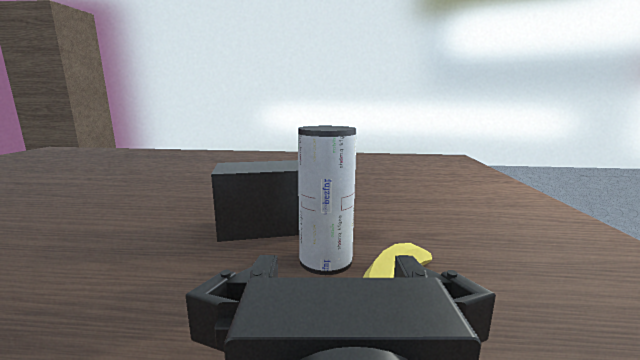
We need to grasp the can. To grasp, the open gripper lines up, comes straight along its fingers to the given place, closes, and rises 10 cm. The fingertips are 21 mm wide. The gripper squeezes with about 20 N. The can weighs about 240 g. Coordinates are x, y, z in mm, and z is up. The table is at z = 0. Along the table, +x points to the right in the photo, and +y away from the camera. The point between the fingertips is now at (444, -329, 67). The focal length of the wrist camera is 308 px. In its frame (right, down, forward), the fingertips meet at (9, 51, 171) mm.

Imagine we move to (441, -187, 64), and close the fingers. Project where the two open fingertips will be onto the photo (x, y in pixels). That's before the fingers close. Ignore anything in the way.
(293, 197) and (357, 197)

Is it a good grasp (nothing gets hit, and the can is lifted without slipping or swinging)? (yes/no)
yes

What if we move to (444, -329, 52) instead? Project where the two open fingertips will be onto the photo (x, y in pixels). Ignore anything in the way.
(278, 296) and (391, 296)

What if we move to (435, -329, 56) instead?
(262, 290) and (376, 290)

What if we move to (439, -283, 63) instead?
(279, 242) and (371, 242)

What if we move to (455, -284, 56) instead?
(303, 250) and (394, 250)
